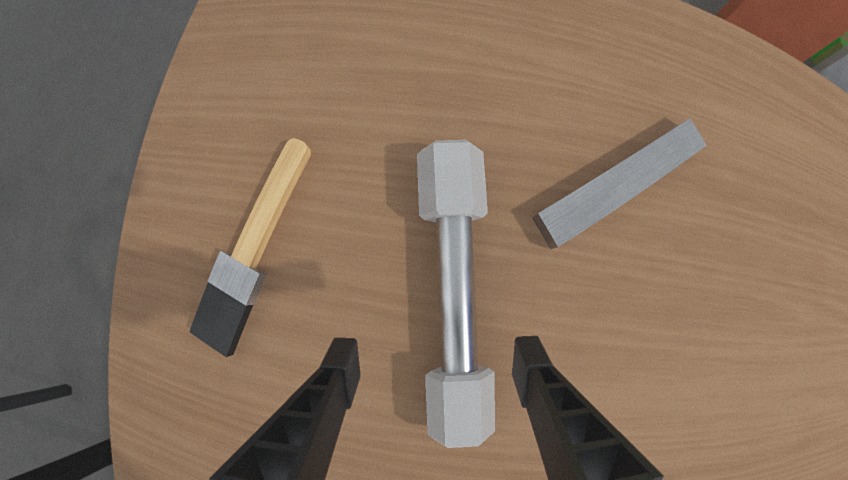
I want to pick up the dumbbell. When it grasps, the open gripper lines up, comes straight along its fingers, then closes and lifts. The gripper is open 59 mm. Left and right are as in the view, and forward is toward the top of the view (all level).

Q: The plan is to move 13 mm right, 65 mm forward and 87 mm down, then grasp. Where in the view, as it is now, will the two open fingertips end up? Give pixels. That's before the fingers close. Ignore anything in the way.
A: [408, 224] and [504, 223]

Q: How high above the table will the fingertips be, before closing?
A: 40 mm

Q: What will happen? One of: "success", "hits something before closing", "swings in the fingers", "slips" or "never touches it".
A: never touches it
